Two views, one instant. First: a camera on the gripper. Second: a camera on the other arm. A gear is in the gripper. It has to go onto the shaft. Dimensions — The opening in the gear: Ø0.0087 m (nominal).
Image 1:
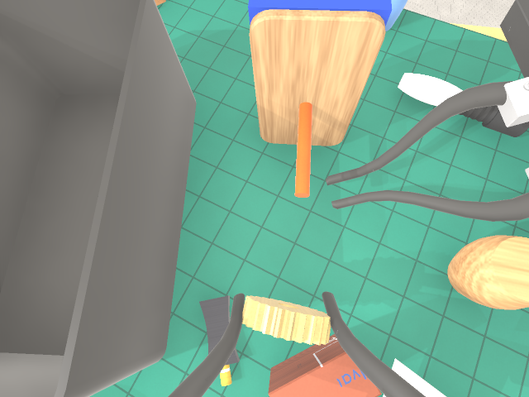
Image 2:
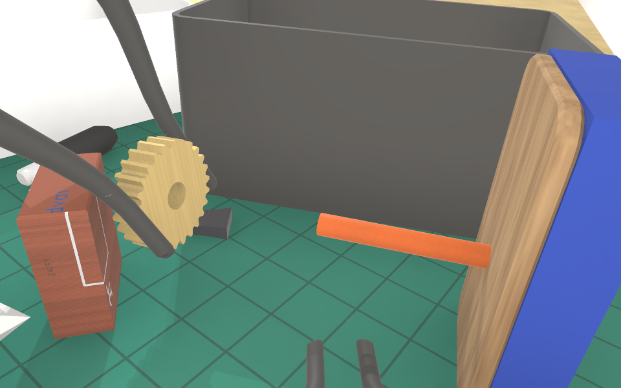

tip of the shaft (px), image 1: [302, 195]
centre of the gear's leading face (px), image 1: [288, 305]
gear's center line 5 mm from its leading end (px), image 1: [286, 318]
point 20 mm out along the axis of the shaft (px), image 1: [300, 240]
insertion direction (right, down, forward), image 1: [0.08, -0.95, 0.31]
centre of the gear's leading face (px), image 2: [176, 195]
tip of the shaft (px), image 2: [319, 223]
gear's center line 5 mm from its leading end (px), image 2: [163, 193]
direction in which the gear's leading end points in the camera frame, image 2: [0.92, 0.17, -0.36]
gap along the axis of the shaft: 46.1 mm
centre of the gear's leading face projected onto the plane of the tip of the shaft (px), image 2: [321, 224]
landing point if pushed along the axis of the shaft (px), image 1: [294, 196]
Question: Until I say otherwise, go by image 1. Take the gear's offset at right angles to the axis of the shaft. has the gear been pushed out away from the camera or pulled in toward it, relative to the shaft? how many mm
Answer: pushed out away from the camera, 2.2 mm
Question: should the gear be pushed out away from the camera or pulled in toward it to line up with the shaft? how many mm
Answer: pulled in toward the camera, 2.2 mm
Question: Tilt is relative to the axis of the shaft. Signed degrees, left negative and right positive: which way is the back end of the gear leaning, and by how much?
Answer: -8°
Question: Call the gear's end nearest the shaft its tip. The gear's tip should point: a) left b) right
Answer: a
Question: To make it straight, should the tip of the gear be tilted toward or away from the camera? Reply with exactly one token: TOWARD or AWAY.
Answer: AWAY
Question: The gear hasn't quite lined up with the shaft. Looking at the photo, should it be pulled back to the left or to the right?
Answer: It should be pulled back to the right.
